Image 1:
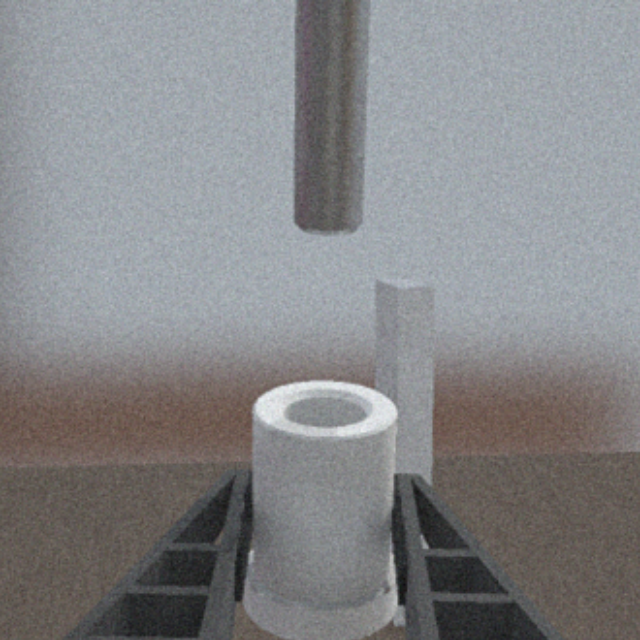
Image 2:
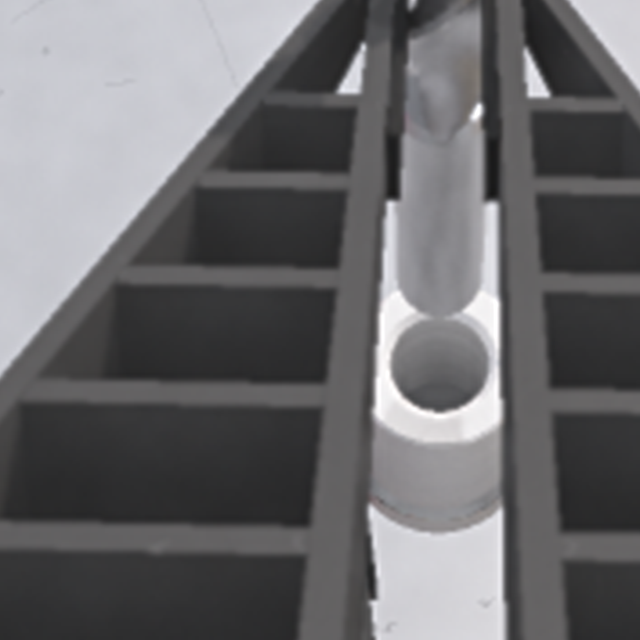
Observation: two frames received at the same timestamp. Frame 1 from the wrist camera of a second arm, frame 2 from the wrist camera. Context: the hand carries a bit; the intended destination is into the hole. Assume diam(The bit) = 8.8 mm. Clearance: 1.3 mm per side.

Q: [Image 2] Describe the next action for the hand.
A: It's lined up and straight, so guide it straight in.
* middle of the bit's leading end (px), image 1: (327,228)
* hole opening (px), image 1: (324,407)
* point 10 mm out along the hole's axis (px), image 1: (326,337)
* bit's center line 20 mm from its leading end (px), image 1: (331,63)
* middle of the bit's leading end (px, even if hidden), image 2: (439,279)
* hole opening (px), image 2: (439,361)
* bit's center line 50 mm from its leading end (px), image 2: (443,61)
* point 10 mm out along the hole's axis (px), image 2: (440,331)
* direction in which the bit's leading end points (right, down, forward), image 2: [-0.01, 0.49, 0.87]
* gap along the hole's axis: 24.5 mm
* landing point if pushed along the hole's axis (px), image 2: (437,358)
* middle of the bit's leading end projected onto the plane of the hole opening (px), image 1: (323,406)
